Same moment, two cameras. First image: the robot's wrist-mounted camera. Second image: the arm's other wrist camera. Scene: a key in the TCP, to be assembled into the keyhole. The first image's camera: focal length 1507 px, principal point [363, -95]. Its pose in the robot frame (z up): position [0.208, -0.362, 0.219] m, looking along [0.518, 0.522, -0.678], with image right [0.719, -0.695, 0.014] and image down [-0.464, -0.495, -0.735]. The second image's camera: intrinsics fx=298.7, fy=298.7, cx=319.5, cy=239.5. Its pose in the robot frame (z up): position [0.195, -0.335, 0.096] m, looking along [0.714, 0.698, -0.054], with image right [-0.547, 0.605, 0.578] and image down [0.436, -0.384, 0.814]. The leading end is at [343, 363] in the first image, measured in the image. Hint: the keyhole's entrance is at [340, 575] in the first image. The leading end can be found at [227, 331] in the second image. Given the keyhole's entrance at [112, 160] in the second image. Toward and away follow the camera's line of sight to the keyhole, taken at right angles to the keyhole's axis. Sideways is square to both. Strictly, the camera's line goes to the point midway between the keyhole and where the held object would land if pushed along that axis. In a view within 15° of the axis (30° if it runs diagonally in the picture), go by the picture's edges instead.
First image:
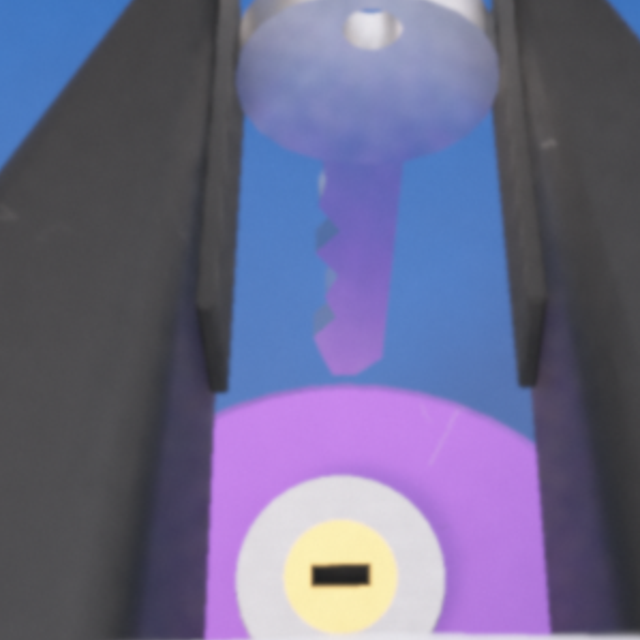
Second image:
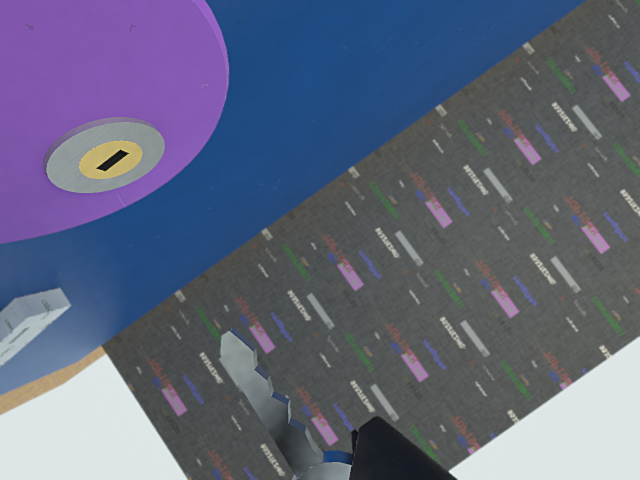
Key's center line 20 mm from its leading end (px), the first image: [354, 232]
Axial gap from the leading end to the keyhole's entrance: 44.1 mm
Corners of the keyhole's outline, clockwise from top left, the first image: [310, 564], [370, 562], [371, 586], [310, 588]
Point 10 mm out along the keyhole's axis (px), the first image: [341, 534]
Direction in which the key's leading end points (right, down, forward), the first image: [-0.05, 0.73, 0.68]
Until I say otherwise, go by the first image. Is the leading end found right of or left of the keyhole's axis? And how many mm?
0.1 mm right
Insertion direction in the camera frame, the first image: [-0.01, 0.73, 0.68]
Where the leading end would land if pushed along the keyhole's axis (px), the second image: [111, 160]
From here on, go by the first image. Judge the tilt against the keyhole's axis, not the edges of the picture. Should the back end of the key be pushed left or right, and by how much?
Left, 2°
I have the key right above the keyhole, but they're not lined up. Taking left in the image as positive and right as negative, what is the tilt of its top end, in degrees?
-2°
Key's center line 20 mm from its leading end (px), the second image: [279, 415]
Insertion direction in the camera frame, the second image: [-0.58, -0.81, 0.05]
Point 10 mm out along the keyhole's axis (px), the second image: [138, 198]
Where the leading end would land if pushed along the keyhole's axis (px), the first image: [341, 576]
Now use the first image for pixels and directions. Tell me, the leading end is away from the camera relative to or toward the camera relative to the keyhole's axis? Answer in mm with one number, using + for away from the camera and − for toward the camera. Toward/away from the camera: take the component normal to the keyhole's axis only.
-0.1
